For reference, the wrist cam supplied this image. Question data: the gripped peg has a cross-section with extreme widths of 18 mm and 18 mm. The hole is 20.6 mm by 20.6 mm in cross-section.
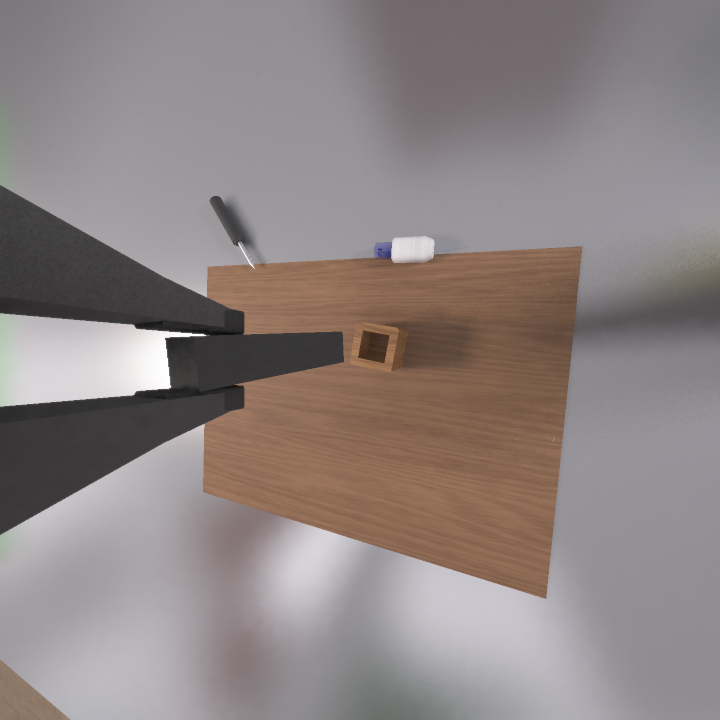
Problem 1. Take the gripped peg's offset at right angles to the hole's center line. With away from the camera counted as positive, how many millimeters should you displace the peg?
-14.0 mm

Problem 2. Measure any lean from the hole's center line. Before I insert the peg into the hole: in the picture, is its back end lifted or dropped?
Dropped

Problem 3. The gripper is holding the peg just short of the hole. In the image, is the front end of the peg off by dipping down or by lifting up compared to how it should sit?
up

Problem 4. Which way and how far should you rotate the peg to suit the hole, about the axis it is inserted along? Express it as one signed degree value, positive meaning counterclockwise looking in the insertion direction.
-11.5°

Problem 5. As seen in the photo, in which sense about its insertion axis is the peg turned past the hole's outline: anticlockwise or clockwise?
anticlockwise

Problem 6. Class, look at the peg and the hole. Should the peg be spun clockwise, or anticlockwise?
clockwise

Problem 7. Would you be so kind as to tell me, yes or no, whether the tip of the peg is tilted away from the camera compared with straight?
No

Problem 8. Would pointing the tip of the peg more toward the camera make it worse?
Yes

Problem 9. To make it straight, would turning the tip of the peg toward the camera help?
No
